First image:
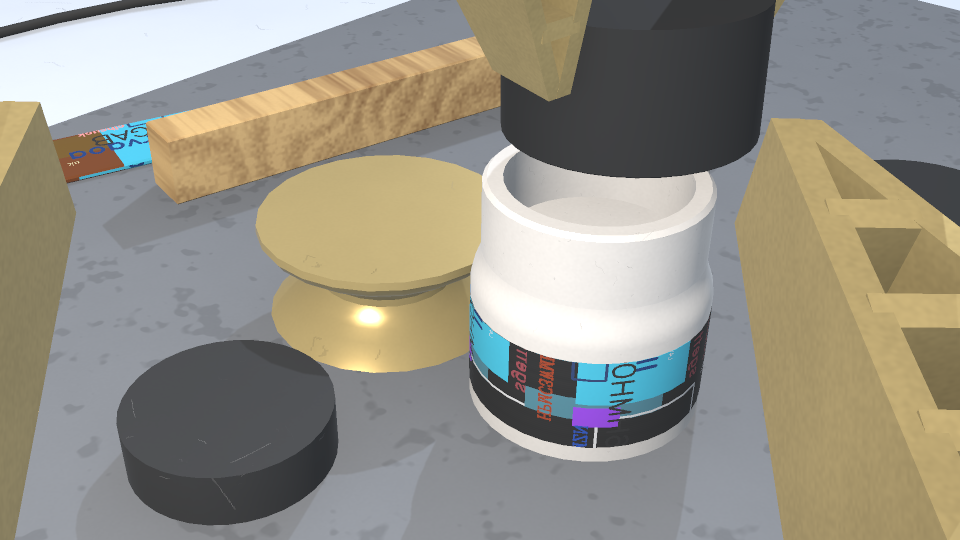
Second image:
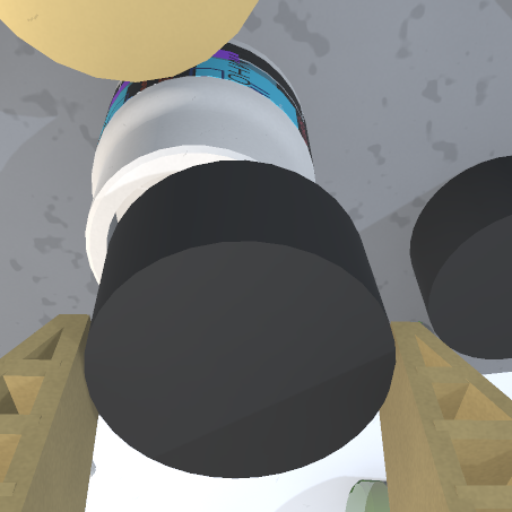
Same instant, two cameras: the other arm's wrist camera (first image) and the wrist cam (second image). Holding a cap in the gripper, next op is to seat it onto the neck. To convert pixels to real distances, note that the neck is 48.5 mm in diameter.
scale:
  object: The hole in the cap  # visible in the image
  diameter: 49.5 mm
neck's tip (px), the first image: (599,177)
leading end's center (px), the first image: (628,125)
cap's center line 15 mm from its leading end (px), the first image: (632,55)
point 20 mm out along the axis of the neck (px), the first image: (606,87)
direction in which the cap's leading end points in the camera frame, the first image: [0.01, 0.87, 0.49]
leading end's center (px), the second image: (238,287)
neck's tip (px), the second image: (202,259)
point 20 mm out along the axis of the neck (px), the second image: (199,319)
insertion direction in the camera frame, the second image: [-0.05, -0.74, 0.67]
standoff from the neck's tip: 9.7 mm
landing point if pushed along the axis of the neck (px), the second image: (237,260)
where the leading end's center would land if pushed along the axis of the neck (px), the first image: (624,167)
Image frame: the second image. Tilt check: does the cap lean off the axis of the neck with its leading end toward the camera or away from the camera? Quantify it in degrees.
away, 4°
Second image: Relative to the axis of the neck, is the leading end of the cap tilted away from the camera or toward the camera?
away
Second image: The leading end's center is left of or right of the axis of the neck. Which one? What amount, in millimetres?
right, 7.4 mm
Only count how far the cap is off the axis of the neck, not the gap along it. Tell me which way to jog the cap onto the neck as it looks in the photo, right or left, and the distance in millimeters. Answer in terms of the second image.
Left, 7.4 millimeters
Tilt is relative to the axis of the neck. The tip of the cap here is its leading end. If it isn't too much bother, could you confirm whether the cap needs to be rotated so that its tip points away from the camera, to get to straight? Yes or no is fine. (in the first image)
Yes
